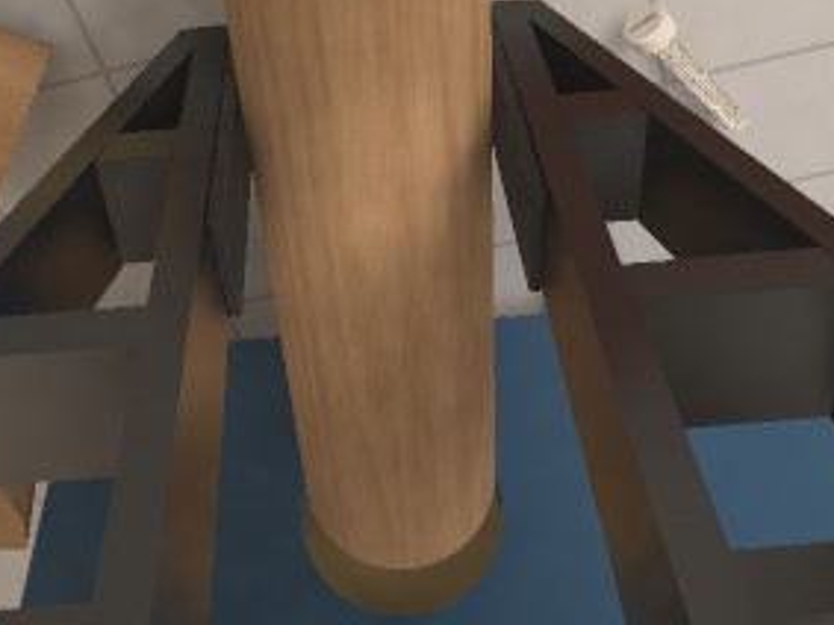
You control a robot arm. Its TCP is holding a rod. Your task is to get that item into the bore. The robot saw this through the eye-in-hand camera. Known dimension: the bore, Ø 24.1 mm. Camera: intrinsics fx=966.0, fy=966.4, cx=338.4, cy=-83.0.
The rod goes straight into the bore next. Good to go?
Yes. It's lined up and straight, so guide it straight in.
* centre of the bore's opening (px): (400,503)
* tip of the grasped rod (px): (399,467)
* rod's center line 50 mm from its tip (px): (369,133)
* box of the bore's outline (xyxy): [301, 409, 502, 616]
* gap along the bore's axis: 9 mm
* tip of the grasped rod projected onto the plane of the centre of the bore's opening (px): (403,511)
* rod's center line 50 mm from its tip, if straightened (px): (369,133)
